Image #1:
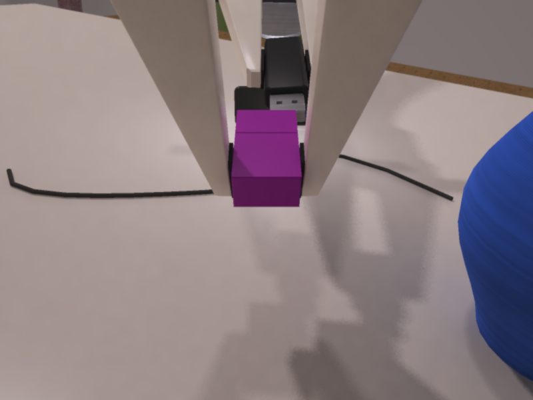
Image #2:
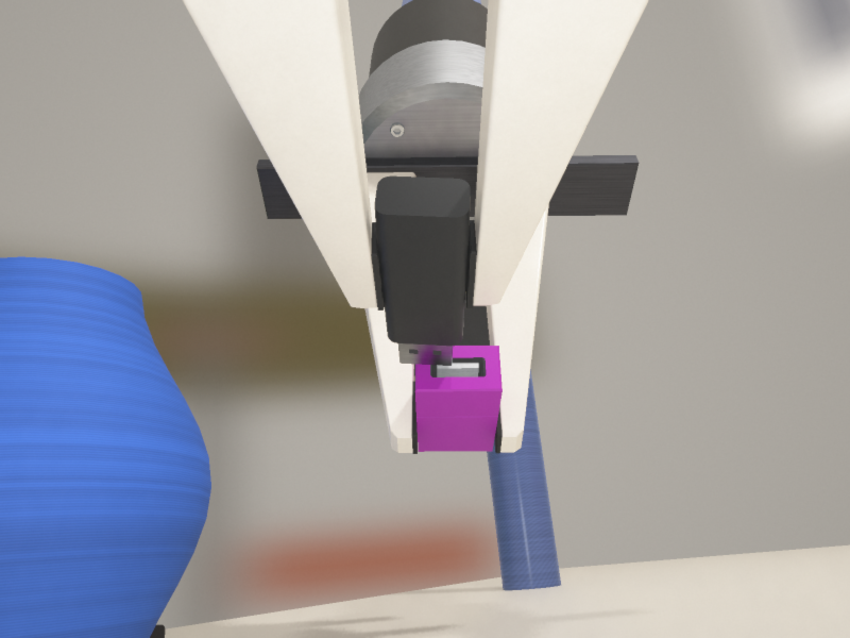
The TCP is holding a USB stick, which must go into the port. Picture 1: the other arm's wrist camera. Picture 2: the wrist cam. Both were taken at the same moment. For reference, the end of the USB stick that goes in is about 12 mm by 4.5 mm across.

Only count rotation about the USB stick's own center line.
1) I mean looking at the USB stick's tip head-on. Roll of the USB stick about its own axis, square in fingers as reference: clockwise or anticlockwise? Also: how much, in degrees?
anticlockwise, 5 degrees
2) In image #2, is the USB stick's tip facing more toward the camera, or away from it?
away
